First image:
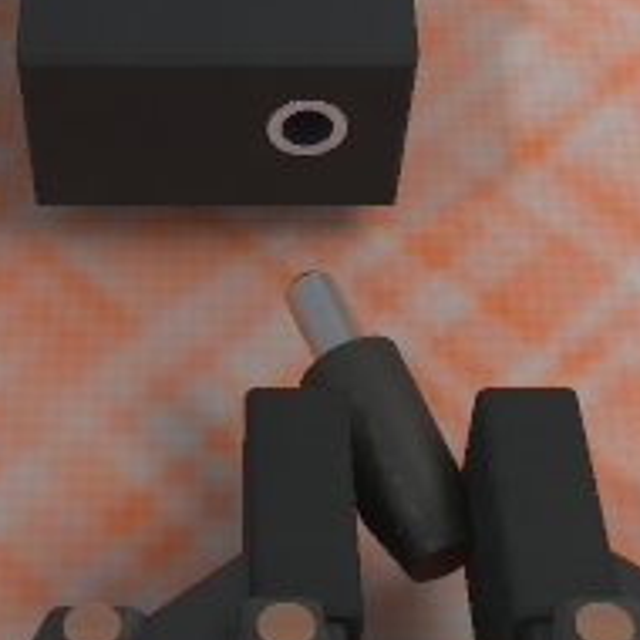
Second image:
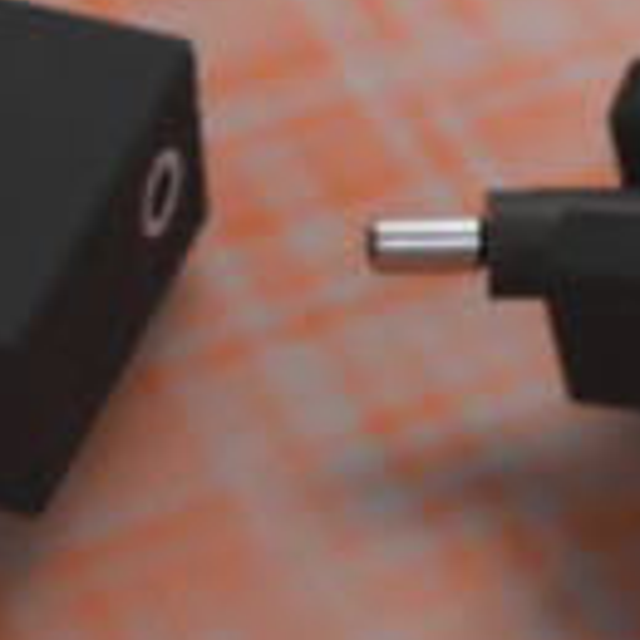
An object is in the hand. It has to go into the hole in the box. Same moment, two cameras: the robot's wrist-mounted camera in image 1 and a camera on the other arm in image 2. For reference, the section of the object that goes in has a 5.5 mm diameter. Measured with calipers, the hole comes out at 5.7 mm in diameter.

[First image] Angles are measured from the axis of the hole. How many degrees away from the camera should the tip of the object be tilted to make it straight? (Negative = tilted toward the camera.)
2°
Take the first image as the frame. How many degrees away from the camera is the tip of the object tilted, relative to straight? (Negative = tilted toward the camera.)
-2°
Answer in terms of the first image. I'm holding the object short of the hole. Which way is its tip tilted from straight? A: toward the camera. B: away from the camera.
A
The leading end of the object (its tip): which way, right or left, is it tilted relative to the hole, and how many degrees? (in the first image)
Left, 20°
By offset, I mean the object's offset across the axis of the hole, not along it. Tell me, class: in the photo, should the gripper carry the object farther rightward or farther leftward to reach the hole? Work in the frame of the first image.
It should carry it farther rightward.
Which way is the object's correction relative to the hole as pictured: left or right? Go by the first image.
Right
